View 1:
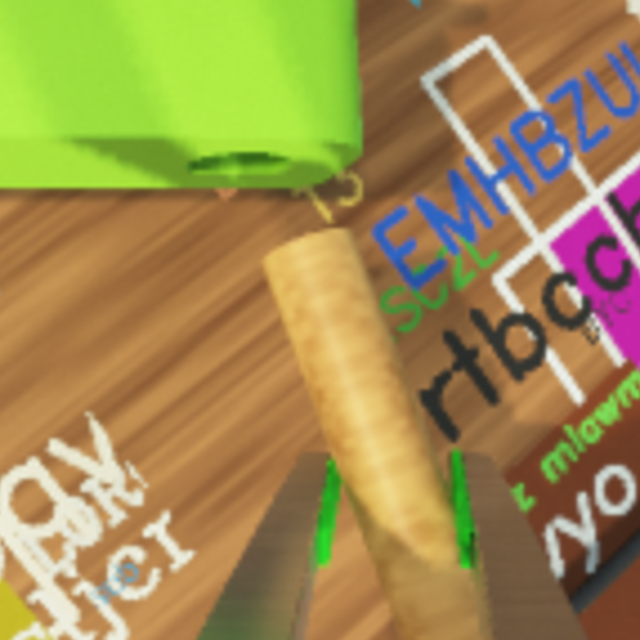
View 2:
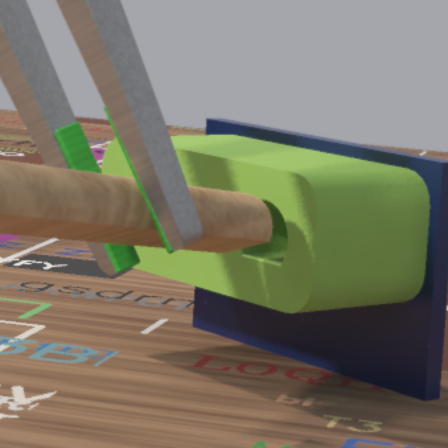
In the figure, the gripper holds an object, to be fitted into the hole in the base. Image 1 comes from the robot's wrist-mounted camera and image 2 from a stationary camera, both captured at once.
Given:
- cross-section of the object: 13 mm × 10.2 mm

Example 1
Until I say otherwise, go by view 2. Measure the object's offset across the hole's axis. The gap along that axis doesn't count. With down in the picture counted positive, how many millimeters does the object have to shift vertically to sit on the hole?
2.0 mm
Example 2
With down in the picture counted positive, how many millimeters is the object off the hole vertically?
-2.0 mm
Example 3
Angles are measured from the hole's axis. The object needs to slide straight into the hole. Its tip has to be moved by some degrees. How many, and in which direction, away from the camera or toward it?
17 degrees, toward the camera.
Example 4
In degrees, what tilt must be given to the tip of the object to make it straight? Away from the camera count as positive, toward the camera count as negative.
-17°
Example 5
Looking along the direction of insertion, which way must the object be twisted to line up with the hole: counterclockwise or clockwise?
clockwise
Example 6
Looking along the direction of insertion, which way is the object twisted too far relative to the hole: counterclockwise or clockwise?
counterclockwise
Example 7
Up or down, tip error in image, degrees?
Down 5°
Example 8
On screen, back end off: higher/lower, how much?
Higher, 5°
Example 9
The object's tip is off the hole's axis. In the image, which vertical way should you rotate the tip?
Up
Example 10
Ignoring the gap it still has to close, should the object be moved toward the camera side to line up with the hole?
No
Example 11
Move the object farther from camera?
Yes
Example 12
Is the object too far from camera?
No
